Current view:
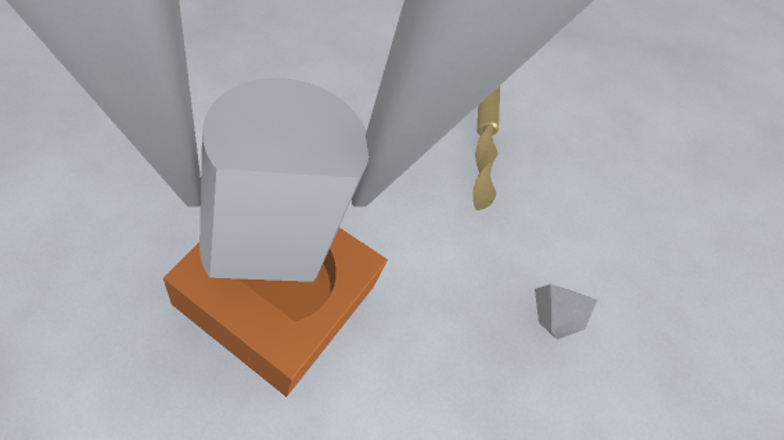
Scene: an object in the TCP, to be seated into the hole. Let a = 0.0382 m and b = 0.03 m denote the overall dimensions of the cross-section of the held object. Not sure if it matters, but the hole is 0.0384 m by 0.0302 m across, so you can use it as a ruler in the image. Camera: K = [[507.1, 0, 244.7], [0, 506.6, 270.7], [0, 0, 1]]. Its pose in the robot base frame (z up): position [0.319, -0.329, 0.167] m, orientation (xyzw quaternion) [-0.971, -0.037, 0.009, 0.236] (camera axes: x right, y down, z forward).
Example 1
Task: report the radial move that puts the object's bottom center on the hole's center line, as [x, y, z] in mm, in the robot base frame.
[5.3, -1.8, 0.0]

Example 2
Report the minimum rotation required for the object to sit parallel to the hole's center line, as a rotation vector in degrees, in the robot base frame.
[2, -5, 0]

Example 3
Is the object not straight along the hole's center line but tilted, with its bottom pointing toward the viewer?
yes

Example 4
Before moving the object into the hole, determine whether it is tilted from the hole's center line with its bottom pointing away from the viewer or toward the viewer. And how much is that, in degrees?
toward, 2.4 deg

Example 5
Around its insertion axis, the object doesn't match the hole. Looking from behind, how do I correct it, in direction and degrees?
Clockwise by 39.7°

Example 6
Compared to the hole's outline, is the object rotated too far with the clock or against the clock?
against

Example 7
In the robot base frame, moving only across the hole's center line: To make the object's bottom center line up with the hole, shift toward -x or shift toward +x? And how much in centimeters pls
+x, 0.53 cm

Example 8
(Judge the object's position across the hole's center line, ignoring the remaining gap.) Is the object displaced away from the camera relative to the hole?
Yes

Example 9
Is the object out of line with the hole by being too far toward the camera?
No

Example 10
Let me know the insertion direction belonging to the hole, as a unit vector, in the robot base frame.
[0.00, 0.00, -1.00]

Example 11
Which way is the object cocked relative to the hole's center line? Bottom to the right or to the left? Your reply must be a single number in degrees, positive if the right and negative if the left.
-5.0

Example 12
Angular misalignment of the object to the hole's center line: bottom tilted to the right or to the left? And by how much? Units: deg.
left, 5.0 deg

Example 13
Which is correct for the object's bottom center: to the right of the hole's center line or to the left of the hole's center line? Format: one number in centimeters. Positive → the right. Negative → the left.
-0.53

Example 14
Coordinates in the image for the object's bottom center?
(261, 248)

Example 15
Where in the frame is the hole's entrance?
(276, 268)

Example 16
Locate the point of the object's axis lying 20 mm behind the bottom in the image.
(270, 210)

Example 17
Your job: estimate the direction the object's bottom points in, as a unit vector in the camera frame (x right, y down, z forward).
[-0.09, 0.49, 0.87]

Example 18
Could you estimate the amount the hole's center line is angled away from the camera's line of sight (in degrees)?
27.9 deg

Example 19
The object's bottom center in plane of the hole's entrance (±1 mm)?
no

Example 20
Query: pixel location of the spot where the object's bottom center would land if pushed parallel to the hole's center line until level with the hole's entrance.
(260, 262)

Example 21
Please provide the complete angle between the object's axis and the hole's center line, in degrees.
5.5 deg

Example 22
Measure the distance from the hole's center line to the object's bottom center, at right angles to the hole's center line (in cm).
0.56 cm
